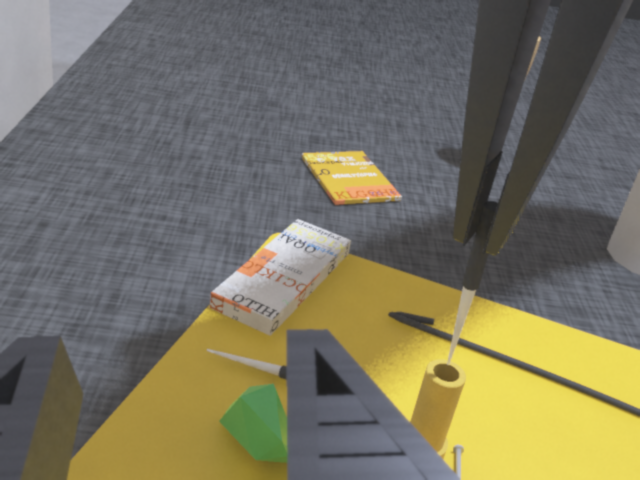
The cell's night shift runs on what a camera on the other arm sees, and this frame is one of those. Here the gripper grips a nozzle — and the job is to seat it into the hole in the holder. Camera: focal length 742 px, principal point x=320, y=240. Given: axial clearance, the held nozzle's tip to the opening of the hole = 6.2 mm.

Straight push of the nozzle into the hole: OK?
Yes. It's lined up and straight, so guide it straight in.
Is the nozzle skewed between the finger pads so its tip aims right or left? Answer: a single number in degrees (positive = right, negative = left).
2
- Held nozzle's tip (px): x=448, y=364
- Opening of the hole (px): x=446, y=372
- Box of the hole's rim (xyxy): [433, 363, 459, 382]
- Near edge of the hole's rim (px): x=443, y=380
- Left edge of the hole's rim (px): x=433, y=368
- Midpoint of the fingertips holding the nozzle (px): x=480, y=240
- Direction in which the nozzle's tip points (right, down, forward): [-0.12, 0.84, 0.52]
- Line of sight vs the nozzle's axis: 51 deg
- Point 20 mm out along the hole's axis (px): x=458, y=336
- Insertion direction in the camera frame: [-0.15, 0.83, 0.53]
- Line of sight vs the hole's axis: 50 deg
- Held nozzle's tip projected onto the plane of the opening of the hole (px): x=444, y=375
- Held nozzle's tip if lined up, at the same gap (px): x=449, y=361
